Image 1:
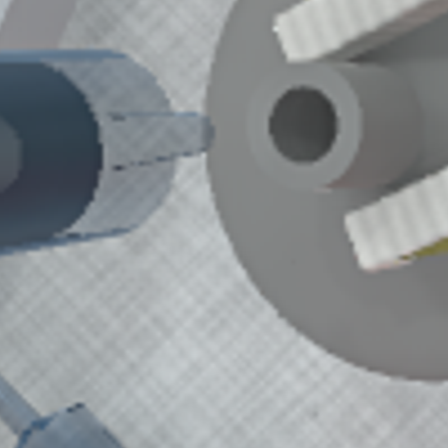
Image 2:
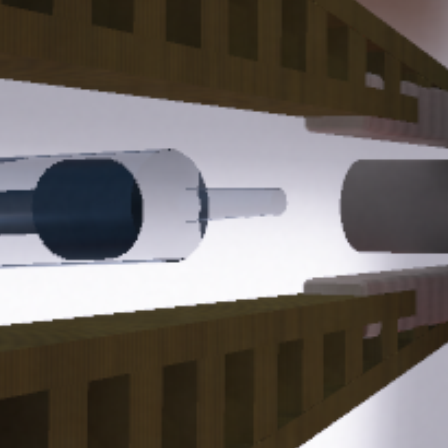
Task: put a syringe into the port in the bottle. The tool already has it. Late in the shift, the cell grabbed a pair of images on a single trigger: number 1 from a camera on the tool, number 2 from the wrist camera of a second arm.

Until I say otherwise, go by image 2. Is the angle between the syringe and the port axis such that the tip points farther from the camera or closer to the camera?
closer

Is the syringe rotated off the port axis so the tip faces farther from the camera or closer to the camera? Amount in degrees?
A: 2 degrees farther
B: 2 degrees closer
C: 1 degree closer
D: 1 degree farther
B

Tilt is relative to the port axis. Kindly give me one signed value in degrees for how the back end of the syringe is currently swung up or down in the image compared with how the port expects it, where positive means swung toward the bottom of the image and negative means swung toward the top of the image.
+3°

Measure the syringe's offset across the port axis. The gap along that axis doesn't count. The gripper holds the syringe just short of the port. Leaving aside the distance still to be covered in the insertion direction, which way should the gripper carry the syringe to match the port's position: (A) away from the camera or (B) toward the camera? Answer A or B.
B

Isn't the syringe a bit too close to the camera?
No
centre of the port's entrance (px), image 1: (303, 125)
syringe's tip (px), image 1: (197, 133)
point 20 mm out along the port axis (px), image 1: (210, 123)
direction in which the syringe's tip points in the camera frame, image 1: [0.46, -0.09, 0.88]
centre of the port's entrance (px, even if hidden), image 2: (362, 205)
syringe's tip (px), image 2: (279, 201)
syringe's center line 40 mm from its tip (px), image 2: (48, 211)
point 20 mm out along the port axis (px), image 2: (238, 204)
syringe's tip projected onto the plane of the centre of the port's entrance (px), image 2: (375, 202)
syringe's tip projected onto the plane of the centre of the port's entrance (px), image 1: (270, 134)

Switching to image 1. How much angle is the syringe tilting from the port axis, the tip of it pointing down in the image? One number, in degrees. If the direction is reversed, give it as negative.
-3
